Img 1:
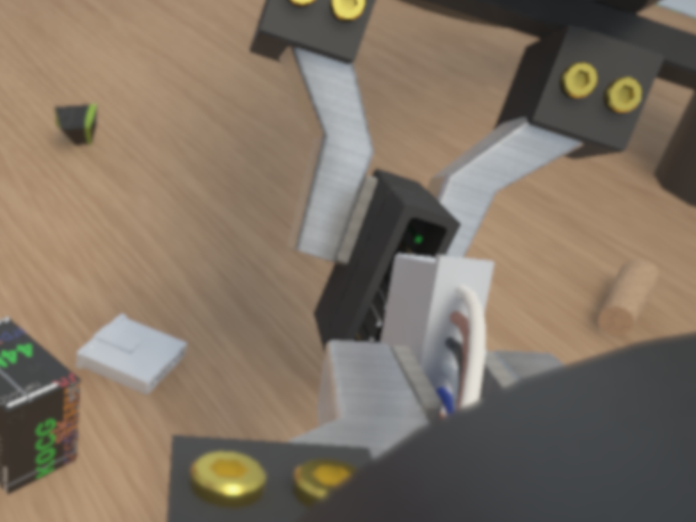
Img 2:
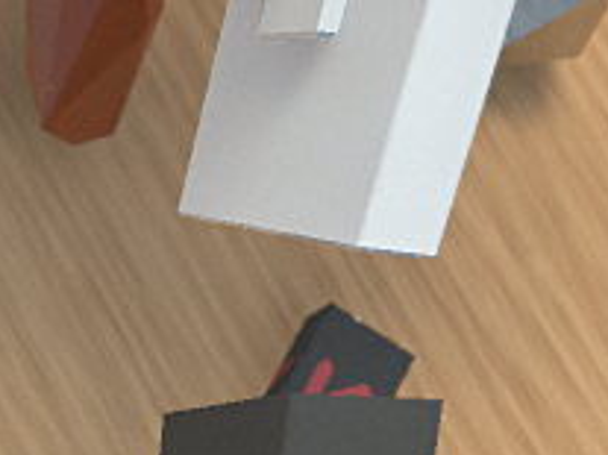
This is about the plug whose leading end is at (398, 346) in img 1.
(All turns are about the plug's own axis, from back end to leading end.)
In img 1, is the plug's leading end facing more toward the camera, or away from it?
away
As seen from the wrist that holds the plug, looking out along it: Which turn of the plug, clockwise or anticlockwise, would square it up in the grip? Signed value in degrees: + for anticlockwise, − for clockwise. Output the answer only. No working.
3
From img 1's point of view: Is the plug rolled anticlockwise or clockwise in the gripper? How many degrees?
3° clockwise
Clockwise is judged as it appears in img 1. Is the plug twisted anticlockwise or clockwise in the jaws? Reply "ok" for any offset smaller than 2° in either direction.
clockwise
